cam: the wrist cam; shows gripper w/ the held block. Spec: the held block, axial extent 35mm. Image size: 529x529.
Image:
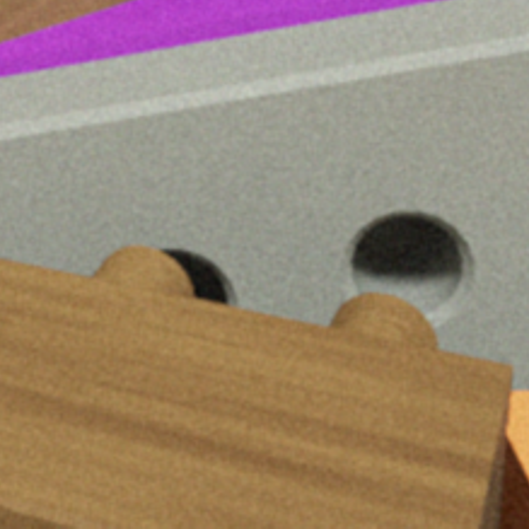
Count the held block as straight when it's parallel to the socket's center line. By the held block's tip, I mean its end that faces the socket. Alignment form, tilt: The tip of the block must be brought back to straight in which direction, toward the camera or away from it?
The tip must be brought back 3° away from the camera.

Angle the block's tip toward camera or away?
away

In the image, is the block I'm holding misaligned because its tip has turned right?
Yes

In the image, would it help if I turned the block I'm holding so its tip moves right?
No

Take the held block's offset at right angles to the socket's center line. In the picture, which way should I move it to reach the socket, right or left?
right

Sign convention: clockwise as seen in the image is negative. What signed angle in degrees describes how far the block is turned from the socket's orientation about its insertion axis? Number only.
-12

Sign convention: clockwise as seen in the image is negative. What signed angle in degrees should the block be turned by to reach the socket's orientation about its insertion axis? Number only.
12

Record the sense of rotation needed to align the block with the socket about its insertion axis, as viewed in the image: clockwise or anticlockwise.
anticlockwise
